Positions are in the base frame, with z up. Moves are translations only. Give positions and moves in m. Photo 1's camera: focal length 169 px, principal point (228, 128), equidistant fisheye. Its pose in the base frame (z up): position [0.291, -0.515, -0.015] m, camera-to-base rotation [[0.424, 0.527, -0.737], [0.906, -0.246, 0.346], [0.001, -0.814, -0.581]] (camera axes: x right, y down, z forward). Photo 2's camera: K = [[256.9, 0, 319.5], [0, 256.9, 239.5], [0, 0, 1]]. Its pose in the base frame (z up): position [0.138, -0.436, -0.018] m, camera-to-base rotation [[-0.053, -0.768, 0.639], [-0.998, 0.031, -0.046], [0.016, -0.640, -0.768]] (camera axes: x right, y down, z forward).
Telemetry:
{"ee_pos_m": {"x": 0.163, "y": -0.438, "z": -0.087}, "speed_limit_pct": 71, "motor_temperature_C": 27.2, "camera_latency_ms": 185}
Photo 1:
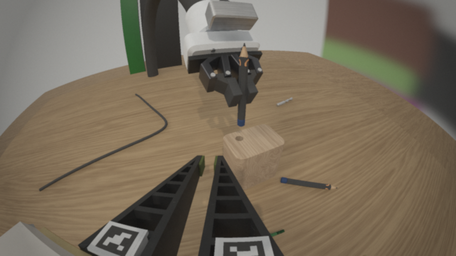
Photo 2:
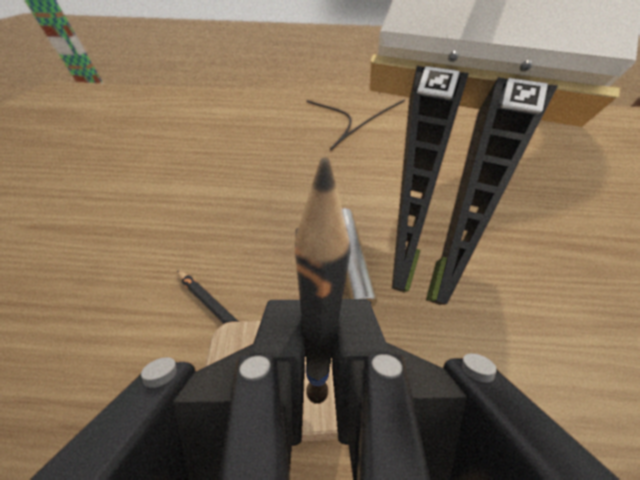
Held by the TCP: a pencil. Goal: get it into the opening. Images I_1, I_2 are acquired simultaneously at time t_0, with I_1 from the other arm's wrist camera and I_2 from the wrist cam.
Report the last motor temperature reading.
27.2 C

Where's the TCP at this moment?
{"x": 0.163, "y": -0.438, "z": -0.087}

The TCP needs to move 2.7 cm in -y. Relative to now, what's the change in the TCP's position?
{"x": 0.000, "y": -0.027, "z": 0.000}
